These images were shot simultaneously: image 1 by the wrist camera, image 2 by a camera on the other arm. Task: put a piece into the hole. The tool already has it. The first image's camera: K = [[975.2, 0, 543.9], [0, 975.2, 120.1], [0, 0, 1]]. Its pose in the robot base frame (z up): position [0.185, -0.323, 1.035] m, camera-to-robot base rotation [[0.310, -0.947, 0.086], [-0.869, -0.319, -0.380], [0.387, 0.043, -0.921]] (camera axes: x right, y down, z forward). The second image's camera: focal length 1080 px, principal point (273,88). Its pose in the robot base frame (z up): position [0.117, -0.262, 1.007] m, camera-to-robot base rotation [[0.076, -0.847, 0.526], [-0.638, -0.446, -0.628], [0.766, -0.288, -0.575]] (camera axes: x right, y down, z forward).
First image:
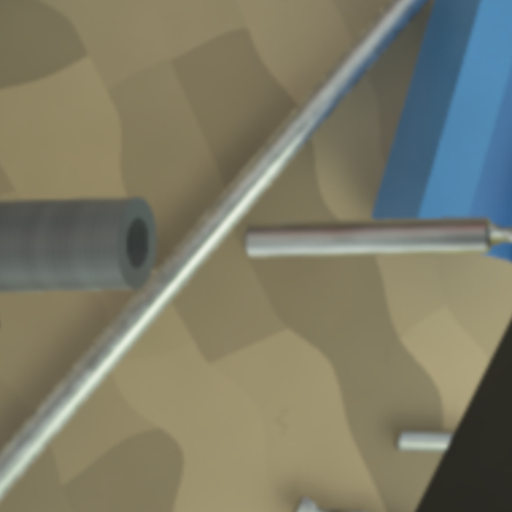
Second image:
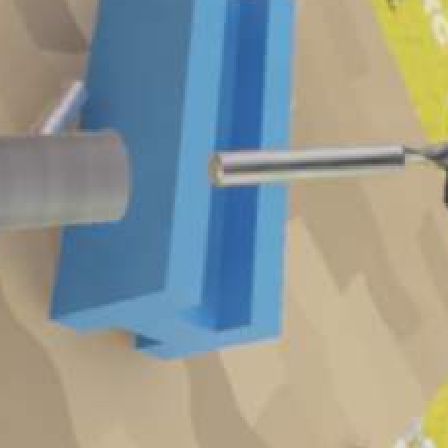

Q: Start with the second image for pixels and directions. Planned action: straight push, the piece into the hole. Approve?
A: Yes. It's lined up and straight, so guide it straight in.
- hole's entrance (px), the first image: (138,243)
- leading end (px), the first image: (248,240)
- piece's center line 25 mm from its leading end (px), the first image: (486,234)
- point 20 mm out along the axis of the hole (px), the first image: (327,238)
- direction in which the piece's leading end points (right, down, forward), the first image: [-1.00, 0.03, 0.02]
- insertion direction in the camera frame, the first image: [-1.00, 0.03, 0.02]
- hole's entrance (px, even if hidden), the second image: (113,175)
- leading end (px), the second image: (212,169)
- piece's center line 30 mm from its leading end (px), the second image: (427,156)
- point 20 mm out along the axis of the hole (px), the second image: (276,165)
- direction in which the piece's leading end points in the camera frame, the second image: [-0.88, 0.02, -0.48]
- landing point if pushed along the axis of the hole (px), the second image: (113,175)
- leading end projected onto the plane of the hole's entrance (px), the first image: (138,243)
